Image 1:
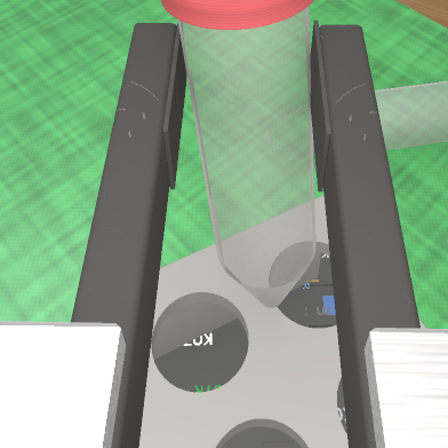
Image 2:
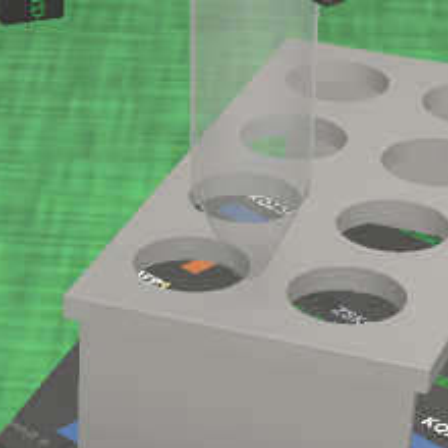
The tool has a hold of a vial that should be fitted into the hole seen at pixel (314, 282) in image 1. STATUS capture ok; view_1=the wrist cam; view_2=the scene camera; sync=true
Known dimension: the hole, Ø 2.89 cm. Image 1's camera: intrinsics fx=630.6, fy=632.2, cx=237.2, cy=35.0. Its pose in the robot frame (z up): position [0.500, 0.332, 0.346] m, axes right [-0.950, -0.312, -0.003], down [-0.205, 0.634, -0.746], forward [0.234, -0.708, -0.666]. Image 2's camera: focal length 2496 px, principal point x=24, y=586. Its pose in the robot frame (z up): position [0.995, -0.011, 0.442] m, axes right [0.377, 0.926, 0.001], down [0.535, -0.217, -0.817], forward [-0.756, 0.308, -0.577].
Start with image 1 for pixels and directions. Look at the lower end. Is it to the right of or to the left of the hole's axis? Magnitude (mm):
left, 12.7 mm

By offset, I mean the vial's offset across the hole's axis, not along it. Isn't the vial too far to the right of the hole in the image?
No

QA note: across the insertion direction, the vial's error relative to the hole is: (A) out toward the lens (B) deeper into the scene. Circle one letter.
A

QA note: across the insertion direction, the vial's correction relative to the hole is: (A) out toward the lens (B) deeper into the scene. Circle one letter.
B
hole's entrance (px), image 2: x=191, y=263
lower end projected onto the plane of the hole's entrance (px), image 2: x=248, y=277
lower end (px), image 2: x=248, y=269
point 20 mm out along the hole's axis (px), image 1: x=319, y=249
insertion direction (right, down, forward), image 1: [0.00, 0.75, 0.67]

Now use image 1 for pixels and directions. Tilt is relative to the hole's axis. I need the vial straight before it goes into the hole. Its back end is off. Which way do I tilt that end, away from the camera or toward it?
Toward the camera.

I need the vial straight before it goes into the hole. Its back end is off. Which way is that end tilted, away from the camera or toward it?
Away from the camera.
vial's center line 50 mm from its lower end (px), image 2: x=252, y=92
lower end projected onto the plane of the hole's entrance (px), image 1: x=271, y=300
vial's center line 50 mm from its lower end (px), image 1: x=260, y=184
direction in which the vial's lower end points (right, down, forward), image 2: [0.05, 0.72, 0.69]
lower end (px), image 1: x=271, y=297

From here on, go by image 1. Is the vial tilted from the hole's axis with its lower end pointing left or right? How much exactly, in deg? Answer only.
right, 6.2°

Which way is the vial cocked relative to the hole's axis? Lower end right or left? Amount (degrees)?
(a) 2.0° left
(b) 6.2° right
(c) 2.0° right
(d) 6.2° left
b

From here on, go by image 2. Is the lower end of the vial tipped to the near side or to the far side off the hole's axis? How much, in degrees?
far side, 9.0°

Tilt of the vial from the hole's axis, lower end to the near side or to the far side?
far side

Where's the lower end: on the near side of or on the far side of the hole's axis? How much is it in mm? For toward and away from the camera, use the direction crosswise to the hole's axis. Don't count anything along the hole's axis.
near side, 5.6 mm

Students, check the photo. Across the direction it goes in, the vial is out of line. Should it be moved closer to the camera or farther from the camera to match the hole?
Farther
